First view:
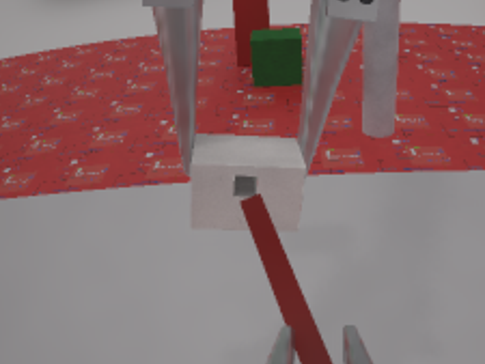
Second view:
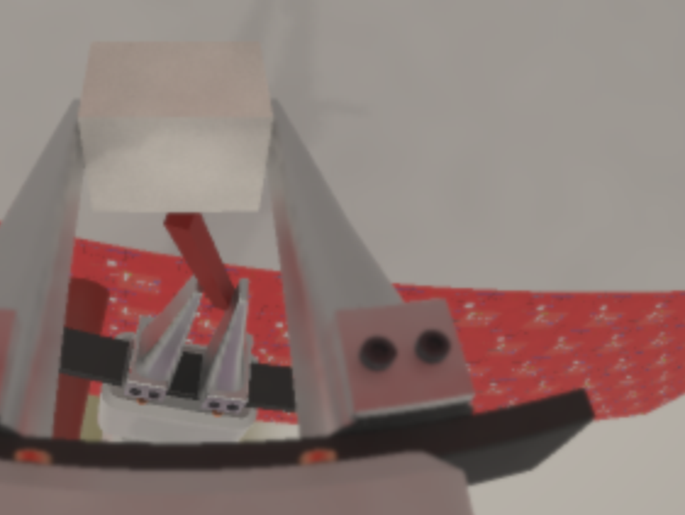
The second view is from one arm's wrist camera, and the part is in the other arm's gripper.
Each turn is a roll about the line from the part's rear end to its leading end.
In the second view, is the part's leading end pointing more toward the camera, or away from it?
toward
